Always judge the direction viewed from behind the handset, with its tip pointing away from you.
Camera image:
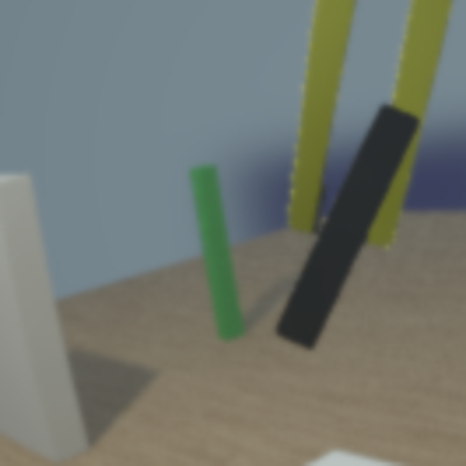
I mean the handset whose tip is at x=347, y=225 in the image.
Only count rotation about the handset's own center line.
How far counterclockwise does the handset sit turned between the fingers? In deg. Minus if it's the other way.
15
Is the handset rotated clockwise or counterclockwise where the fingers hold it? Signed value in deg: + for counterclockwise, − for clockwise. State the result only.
15
